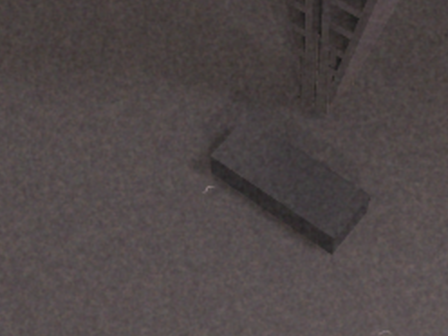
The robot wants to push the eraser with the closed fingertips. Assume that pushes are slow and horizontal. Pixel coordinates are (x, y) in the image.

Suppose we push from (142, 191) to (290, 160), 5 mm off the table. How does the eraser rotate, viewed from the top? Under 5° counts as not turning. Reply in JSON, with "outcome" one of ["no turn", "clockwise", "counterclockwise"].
{"outcome": "clockwise"}
